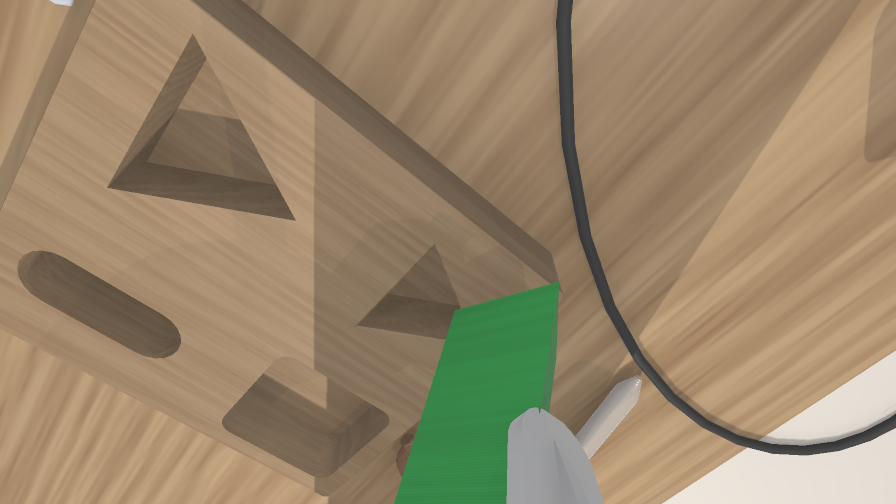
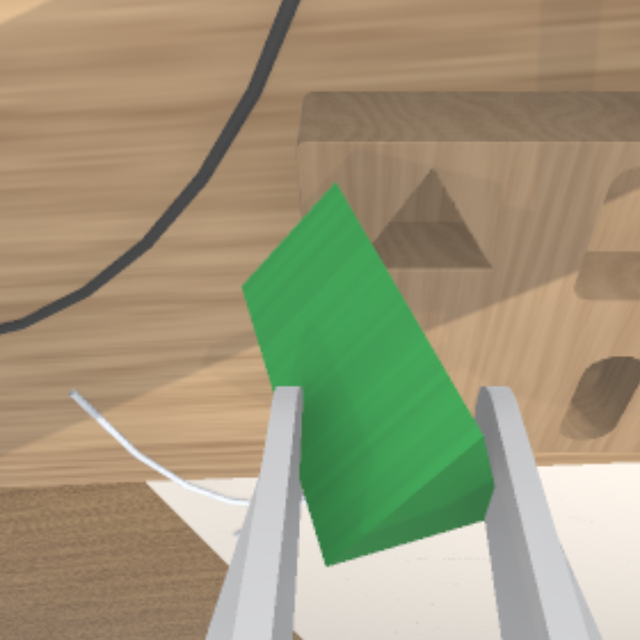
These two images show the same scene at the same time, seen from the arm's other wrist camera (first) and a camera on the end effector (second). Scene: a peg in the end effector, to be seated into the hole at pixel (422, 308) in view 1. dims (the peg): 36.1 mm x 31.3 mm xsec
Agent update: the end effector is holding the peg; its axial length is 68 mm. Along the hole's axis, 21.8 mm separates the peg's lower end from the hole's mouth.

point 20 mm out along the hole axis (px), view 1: (417, 346)
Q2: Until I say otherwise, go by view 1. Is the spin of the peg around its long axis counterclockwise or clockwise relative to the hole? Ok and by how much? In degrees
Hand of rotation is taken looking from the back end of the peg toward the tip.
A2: 15° clockwise
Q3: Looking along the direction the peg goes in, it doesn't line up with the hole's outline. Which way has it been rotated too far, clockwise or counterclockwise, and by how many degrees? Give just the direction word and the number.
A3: clockwise 15
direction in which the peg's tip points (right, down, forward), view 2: [-0.35, -0.61, 0.71]
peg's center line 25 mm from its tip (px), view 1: (507, 391)
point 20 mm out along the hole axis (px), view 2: (432, 289)
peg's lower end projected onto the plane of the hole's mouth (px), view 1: (516, 279)
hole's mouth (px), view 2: (425, 240)
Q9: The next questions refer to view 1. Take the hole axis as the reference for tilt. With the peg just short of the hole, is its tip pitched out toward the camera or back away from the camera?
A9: Out toward the camera
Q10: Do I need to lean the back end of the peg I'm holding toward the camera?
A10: Yes.
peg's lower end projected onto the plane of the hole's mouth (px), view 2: (321, 197)
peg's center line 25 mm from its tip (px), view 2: (351, 323)
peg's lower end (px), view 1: (522, 318)
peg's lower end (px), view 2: (317, 251)
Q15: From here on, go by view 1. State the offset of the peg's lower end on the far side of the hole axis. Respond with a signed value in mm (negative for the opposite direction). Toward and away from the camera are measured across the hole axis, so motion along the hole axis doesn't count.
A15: -12
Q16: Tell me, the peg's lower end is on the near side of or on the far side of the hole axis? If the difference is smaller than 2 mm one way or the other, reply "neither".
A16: near side
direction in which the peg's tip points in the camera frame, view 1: [0.25, -0.69, 0.68]
